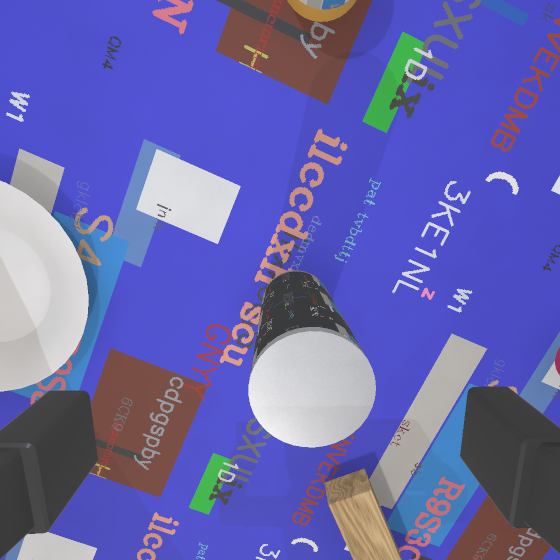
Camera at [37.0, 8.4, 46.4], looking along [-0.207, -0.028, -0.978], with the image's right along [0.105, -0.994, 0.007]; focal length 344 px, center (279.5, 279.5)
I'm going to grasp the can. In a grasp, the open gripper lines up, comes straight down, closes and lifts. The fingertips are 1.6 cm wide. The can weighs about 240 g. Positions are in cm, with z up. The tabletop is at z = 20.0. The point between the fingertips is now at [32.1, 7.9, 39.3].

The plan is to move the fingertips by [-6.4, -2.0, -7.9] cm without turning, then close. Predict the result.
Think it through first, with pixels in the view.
Open fingertips: [219, 445] and [390, 444]
Their height above the table: 11.4 cm
Way in: clear.
Between the pads: nothing. They close 0.6 cm to the side of it.
Answer: The fingers miss it, and close on air.

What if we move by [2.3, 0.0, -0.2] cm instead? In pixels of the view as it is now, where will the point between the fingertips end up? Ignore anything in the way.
[290, 326]

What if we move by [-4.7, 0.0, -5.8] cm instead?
[267, 439]

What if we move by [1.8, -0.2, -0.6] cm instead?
[294, 343]

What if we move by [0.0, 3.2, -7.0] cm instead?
[204, 317]
